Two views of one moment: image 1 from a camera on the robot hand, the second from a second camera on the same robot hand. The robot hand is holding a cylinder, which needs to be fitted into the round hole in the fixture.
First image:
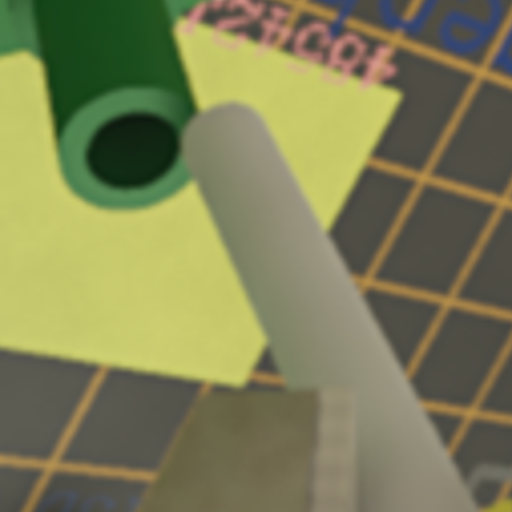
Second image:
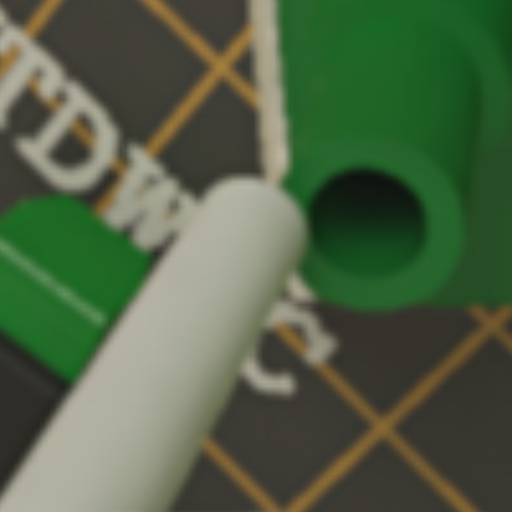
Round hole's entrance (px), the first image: (133, 151)
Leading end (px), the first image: (224, 139)
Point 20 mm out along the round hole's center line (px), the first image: (173, 318)
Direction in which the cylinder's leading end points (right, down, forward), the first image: [-0.38, -0.42, 0.83]
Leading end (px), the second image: (250, 230)
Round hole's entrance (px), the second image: (366, 223)
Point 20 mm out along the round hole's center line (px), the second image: (329, 374)
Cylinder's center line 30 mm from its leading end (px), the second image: (105, 473)
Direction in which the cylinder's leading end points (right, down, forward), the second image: [0.37, -0.26, 0.89]
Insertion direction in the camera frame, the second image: [0.28, -0.26, 0.92]
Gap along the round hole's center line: 1.6 mm
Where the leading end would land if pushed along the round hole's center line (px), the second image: (254, 220)
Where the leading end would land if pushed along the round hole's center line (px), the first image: (220, 128)
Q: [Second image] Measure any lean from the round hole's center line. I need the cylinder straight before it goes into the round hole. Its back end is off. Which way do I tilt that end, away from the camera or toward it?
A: Toward the camera.
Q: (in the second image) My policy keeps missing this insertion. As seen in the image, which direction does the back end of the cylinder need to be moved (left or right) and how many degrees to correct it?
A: Right, 5 degrees
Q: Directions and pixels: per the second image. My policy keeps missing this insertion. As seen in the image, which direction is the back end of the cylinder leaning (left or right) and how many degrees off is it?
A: Left, 5 degrees
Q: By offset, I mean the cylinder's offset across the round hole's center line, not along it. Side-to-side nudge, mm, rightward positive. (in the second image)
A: 6.7 mm
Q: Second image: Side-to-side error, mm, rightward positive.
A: -6.7 mm
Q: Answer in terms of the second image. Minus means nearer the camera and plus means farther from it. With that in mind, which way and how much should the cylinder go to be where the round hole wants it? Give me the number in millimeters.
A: -2.3 mm
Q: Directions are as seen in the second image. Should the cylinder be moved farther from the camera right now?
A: No
